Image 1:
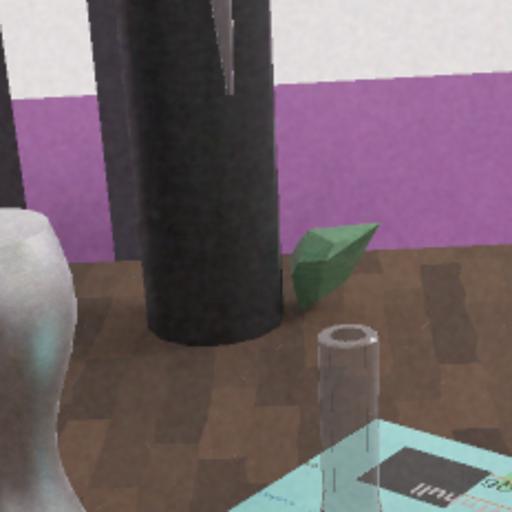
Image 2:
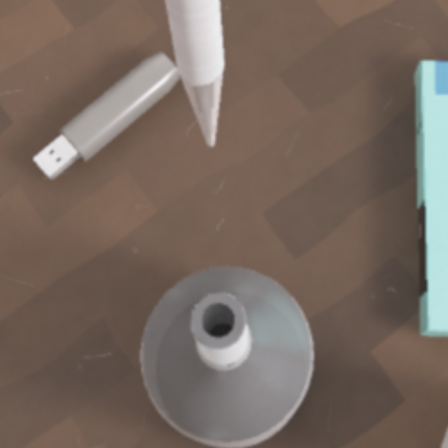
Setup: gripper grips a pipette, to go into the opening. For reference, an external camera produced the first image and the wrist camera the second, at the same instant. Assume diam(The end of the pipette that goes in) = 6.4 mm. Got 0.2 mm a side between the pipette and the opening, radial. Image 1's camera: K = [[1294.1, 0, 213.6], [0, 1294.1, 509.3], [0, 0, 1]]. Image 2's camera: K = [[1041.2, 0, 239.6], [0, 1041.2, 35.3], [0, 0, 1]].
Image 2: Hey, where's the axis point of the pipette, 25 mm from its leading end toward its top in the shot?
(203, 88)
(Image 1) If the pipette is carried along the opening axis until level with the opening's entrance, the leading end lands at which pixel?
(243, 311)
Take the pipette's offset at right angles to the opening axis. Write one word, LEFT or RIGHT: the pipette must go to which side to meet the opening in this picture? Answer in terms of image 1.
RIGHT
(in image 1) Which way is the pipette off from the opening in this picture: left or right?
left
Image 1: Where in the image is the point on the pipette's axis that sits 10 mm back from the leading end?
(224, 37)
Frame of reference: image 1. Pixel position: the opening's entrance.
(347, 334)
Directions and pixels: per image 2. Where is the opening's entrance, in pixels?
(218, 320)
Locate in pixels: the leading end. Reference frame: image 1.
(230, 94)
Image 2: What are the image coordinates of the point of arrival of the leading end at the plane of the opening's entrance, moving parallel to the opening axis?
(218, 199)
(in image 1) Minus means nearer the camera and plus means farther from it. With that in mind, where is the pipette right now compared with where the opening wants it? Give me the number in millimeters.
+14.7 mm
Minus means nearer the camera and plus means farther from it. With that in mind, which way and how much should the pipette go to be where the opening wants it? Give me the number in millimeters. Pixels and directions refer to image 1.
-14.7 mm
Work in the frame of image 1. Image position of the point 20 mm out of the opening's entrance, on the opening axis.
(345, 230)
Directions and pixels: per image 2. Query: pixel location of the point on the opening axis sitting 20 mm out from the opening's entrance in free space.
(214, 306)
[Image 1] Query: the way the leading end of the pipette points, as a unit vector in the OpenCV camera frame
[0.11, 0.88, 0.46]
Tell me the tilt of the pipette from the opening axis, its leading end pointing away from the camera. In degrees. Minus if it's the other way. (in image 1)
-1
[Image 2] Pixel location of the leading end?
(210, 142)
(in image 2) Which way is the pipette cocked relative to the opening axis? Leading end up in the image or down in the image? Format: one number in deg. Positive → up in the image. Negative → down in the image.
-3
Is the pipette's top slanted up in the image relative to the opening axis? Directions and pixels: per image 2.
yes
